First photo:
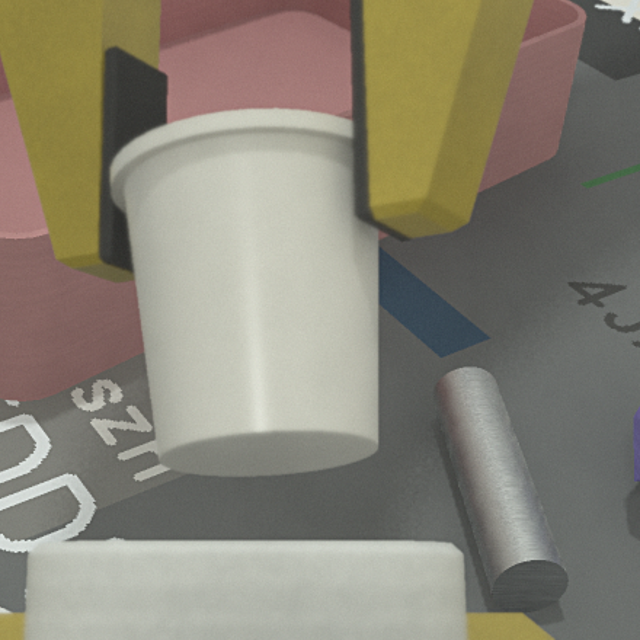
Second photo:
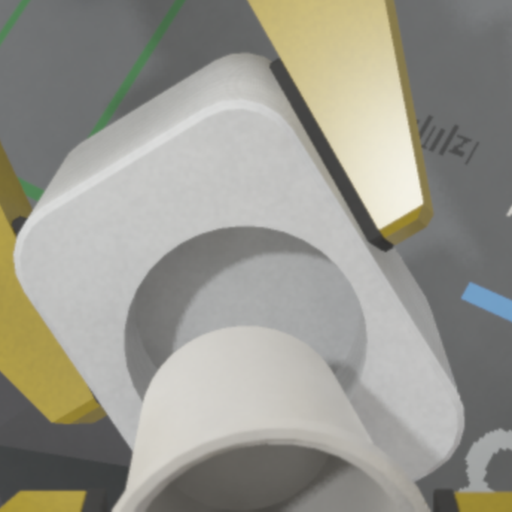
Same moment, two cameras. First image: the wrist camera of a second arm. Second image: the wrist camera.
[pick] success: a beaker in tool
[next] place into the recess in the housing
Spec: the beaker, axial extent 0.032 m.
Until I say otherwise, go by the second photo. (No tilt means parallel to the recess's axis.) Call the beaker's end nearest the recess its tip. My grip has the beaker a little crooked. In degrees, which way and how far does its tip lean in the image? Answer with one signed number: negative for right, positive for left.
6°
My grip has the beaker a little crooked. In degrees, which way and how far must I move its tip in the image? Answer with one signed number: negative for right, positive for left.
-6°
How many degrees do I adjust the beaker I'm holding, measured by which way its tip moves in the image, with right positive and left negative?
6°
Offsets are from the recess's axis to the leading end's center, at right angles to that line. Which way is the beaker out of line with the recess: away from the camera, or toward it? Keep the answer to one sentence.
It is out of line away from the camera.
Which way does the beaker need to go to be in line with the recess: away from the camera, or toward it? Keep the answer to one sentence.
It needs to go toward the camera.
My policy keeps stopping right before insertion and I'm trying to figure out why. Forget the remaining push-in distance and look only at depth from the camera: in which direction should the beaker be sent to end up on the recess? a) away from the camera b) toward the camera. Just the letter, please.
b
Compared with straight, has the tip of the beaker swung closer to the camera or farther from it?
closer
